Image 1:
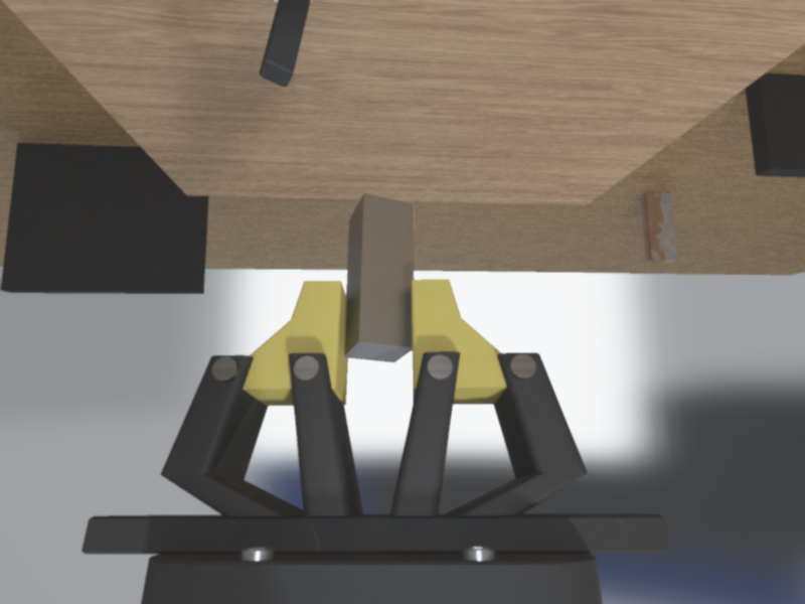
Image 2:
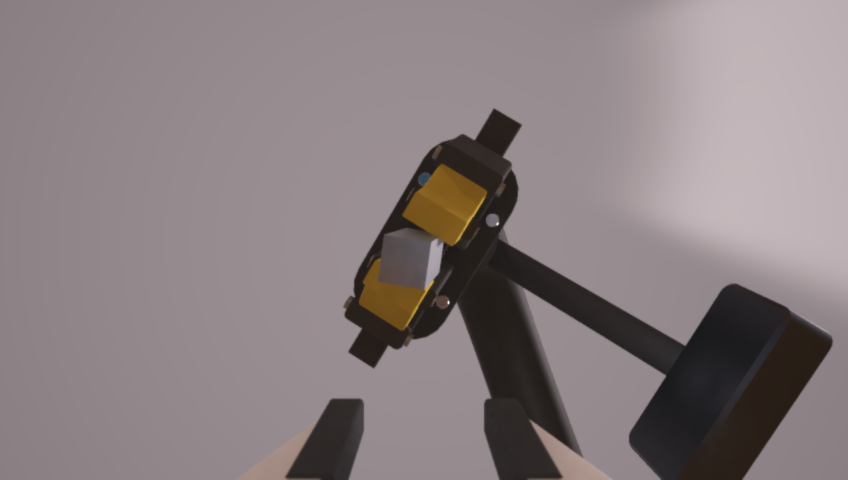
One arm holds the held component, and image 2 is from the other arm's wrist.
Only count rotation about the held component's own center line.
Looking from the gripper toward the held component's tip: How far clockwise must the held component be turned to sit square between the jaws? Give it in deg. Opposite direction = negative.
-23

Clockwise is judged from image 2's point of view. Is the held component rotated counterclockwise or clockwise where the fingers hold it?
Counterclockwise

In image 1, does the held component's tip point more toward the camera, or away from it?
Away

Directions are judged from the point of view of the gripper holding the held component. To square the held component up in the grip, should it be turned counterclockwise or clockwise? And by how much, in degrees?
Counterclockwise, 23°
